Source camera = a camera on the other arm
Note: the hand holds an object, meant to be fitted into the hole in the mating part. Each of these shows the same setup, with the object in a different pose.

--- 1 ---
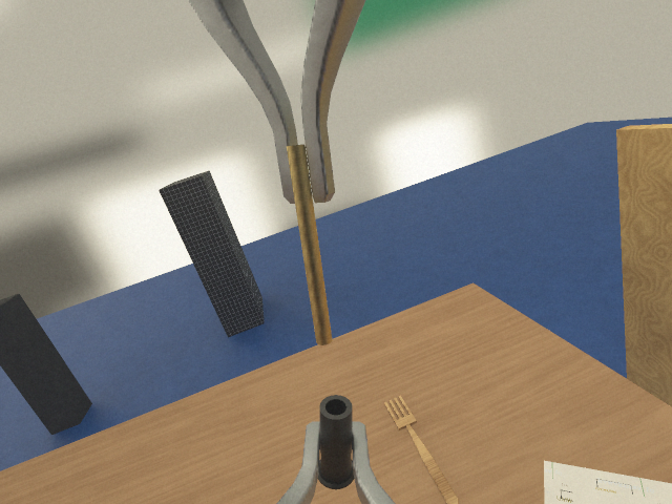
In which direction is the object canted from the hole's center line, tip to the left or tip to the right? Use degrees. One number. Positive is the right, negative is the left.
7
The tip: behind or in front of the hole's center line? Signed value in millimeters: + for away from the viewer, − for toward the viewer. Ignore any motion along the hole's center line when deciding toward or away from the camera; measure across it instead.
-1.2
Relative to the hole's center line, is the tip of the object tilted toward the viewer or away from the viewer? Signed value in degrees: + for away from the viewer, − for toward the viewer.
-5
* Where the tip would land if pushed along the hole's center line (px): (325, 409)

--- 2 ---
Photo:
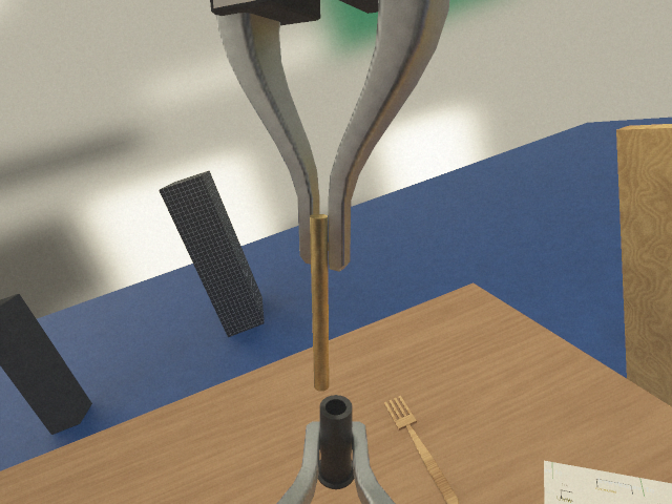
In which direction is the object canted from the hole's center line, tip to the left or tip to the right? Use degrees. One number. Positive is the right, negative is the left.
0
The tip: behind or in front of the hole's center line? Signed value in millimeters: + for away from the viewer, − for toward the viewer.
0.9
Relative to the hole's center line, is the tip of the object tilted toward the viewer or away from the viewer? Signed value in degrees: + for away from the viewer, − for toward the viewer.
0
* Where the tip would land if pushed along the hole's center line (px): (321, 404)

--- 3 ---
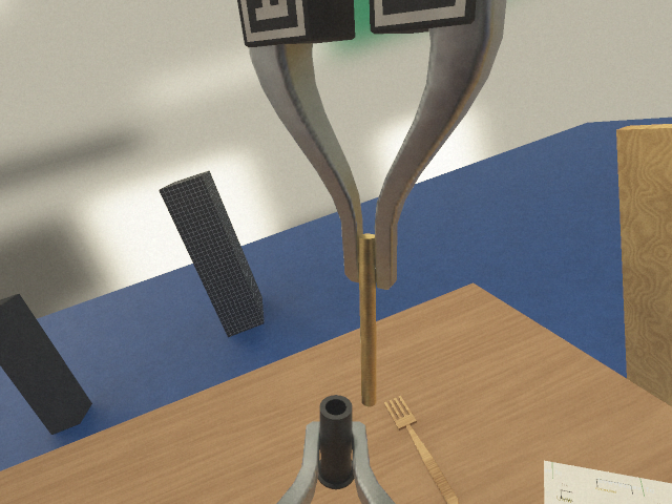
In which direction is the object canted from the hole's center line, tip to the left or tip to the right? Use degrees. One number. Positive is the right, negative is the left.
2
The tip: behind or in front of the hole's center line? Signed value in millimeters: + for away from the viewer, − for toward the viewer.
1.0
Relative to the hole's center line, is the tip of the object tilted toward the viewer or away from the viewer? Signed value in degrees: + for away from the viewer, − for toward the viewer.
-1
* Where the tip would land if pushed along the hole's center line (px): (368, 405)

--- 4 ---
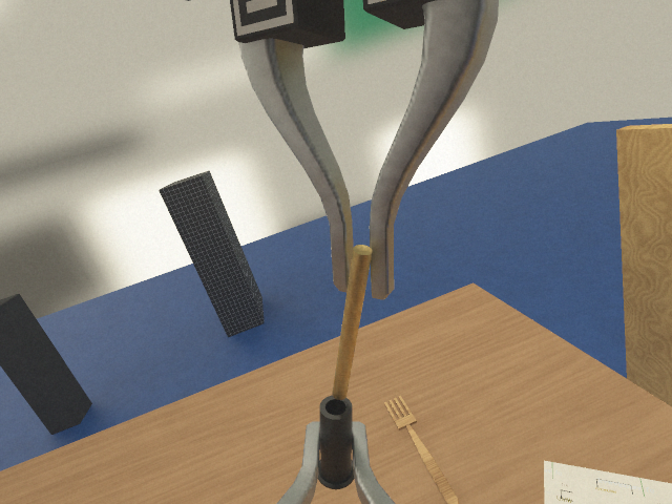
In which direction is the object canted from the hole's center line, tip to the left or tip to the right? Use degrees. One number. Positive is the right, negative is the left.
-6
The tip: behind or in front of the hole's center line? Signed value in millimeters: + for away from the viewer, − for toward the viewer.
1.8
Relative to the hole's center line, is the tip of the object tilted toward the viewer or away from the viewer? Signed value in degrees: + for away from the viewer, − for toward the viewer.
12
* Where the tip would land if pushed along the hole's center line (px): (339, 402)

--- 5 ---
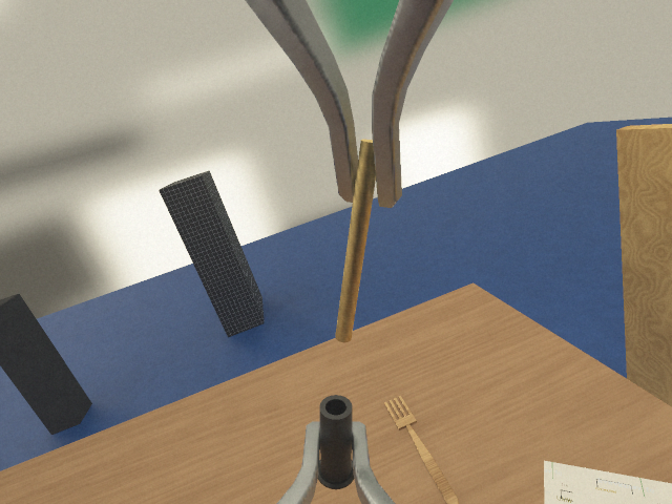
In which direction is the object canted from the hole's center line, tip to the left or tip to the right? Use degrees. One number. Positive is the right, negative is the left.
-6
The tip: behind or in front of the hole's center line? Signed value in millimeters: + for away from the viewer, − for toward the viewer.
-1.6
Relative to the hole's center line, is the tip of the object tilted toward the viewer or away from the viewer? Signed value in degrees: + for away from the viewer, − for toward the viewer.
3
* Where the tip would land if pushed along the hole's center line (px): (342, 410)

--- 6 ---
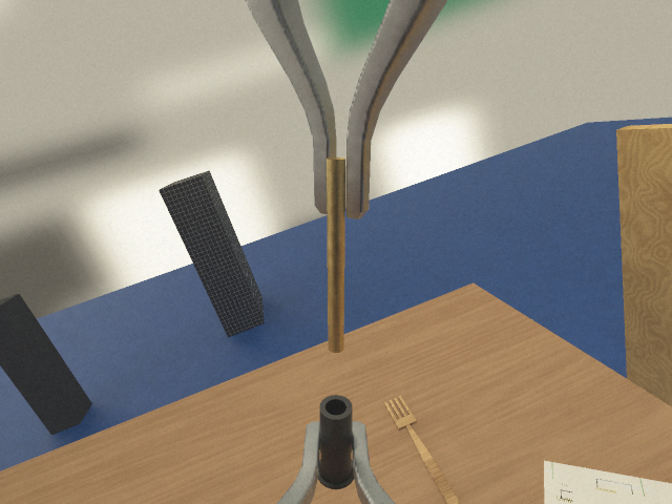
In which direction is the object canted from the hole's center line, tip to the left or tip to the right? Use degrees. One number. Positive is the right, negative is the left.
0
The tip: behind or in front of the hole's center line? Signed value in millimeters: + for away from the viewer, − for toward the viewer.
0.0
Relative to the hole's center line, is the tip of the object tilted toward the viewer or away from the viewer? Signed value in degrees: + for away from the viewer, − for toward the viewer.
0
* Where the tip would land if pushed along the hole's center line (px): (336, 406)

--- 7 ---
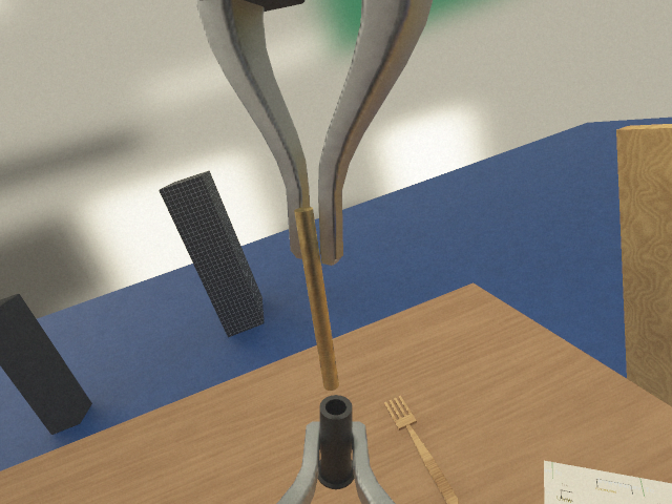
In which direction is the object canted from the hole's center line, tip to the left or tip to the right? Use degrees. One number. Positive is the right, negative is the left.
7
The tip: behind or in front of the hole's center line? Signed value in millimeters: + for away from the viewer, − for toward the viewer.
-2.4
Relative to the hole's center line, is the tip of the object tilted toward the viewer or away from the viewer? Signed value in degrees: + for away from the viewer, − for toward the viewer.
0
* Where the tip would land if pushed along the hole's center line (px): (331, 412)

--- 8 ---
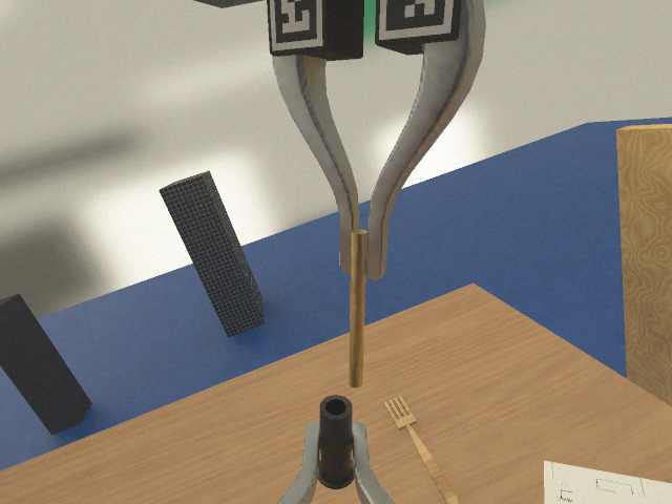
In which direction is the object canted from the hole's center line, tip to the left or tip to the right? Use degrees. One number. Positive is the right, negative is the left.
0
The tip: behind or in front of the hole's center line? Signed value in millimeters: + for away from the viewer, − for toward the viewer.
10.4
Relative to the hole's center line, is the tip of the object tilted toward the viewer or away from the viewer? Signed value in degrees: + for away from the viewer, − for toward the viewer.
0
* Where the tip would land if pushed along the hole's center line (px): (355, 383)
